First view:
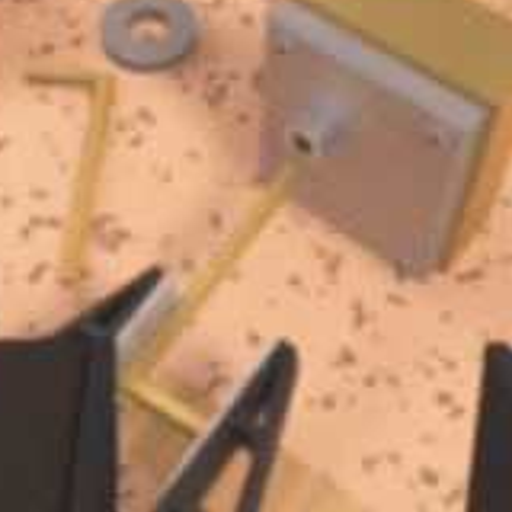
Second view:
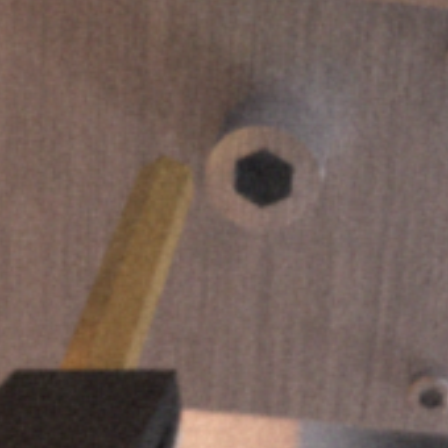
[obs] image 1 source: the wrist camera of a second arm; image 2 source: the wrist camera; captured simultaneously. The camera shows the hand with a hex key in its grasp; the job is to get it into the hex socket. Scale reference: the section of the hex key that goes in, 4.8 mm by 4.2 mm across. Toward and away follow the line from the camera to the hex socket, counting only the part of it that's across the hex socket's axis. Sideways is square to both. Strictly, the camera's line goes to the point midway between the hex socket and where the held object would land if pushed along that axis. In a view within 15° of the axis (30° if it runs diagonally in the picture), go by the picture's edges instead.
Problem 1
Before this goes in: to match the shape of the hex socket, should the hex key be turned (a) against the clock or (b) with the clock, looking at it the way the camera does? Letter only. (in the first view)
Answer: b
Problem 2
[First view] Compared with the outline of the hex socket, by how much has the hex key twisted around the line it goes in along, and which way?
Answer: Anticlockwise, 6°.
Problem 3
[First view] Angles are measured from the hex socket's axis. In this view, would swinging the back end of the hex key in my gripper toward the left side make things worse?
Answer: No
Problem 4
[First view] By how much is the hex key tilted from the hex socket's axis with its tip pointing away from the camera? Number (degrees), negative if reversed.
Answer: +1
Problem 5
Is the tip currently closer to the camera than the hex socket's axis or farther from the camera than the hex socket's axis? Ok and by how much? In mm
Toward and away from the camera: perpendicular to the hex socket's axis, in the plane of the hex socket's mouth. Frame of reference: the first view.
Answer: 7.2 mm farther
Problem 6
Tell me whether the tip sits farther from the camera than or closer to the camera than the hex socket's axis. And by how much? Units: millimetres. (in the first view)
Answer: 7.2 mm farther
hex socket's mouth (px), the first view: (302, 143)
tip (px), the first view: (293, 171)
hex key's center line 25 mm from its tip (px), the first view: (222, 261)
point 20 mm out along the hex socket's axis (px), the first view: (239, 213)
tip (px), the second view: (167, 178)
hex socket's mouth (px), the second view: (263, 178)
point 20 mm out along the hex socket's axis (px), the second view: (227, 302)
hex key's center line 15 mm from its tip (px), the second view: (130, 279)
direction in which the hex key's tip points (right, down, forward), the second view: [-0.02, -0.44, 0.90]
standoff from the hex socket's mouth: 2.0 mm
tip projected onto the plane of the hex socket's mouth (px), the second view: (172, 167)
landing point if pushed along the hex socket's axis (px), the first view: (299, 164)
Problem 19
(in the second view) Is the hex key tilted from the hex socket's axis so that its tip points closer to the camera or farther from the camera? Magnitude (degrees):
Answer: 3 degrees closer
